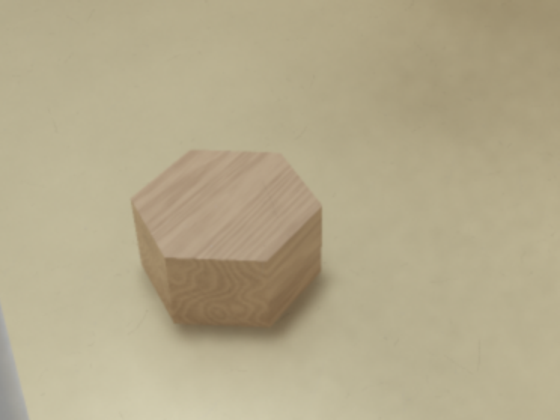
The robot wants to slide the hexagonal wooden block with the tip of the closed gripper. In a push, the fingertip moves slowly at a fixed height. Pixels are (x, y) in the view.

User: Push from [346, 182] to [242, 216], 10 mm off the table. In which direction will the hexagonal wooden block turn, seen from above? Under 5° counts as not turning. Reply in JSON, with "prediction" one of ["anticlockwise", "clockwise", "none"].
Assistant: {"prediction": "anticlockwise"}
